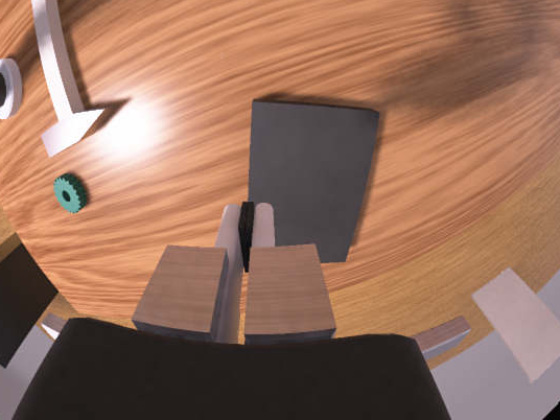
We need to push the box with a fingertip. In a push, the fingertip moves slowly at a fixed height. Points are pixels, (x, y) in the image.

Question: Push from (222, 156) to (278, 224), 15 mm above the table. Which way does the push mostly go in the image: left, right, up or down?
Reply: down

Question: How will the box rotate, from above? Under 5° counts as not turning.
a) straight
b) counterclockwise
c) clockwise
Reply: b
